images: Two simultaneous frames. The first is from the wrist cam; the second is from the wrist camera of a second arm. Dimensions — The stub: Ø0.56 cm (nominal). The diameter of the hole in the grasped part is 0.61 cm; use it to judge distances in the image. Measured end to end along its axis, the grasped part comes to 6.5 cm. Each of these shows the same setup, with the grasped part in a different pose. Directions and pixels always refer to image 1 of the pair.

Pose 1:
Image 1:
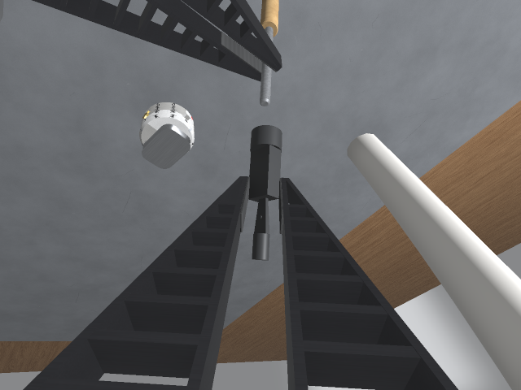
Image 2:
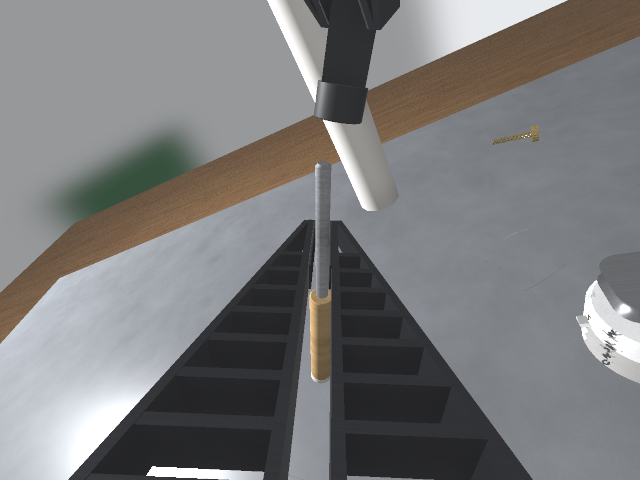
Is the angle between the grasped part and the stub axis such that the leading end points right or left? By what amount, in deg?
0°

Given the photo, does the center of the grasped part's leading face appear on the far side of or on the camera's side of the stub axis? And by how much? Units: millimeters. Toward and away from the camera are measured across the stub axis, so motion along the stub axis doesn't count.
Far side, 7.8 mm

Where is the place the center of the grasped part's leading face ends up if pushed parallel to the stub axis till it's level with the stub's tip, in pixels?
(267, 114)

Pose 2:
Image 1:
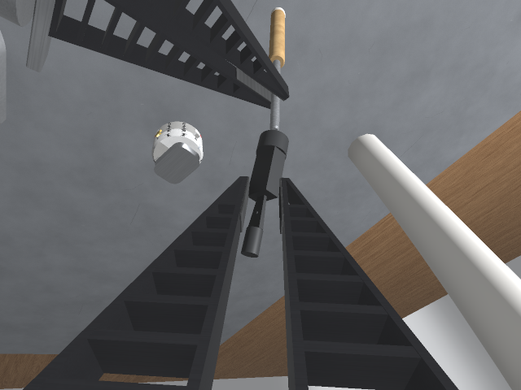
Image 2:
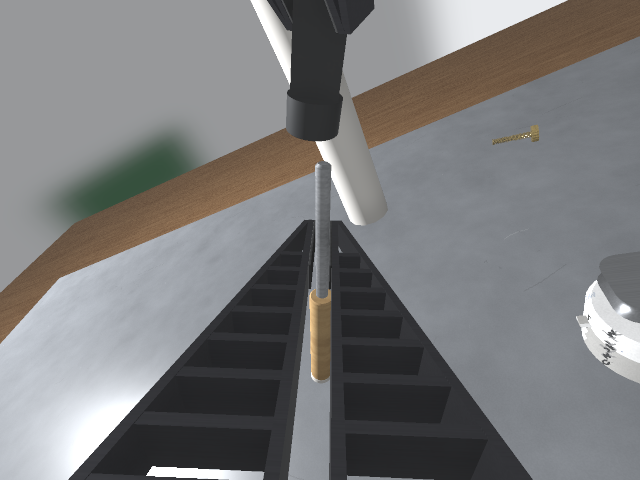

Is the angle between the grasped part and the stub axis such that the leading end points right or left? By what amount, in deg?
Right, 8°

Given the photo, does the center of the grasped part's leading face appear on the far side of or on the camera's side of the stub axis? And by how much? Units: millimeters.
Camera's side, 4.9 mm

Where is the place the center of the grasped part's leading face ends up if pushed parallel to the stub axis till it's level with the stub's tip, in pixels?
(274, 123)
